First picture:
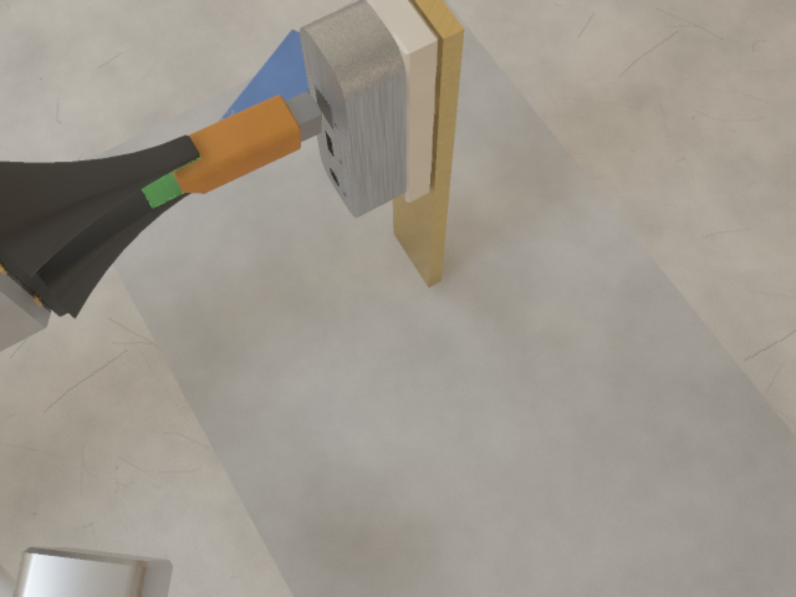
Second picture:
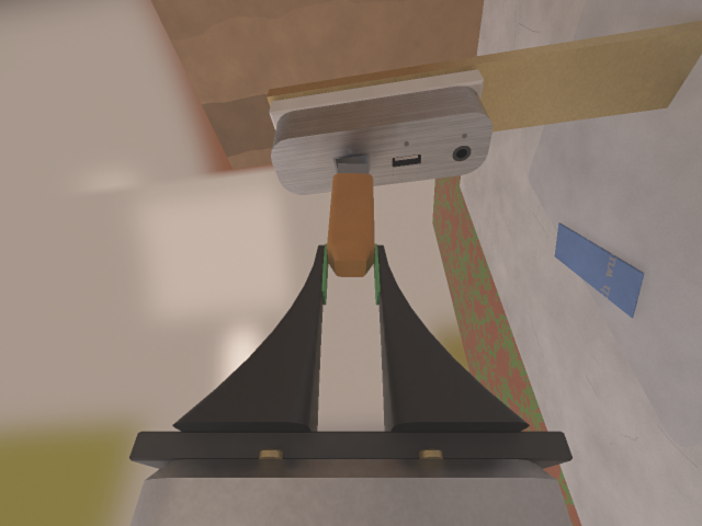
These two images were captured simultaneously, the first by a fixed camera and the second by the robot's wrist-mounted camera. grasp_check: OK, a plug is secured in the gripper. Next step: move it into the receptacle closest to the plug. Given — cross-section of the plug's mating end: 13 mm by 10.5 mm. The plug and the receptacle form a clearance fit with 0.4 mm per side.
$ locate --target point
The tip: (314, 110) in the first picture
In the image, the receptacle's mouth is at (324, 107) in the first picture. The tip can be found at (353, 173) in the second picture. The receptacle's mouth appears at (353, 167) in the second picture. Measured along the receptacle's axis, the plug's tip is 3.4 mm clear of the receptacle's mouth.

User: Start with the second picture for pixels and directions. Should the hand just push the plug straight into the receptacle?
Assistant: No. Swing the plug's tail end 3 degrees right, pivoting on its tip. Twist it 8 degrees counterclockwise, as seen from its tail end. Then guide it straight in.
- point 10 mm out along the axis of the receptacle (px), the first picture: (297, 120)
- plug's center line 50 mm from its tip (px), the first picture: (175, 174)
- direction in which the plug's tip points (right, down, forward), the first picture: [0.86, -0.45, 0.23]
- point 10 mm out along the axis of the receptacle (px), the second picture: (353, 183)
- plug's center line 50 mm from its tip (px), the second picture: (350, 268)
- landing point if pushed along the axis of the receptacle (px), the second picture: (353, 168)
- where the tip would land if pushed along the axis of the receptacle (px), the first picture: (323, 106)
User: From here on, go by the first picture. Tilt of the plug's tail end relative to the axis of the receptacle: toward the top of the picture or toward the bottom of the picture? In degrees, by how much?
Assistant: up, 1 degree
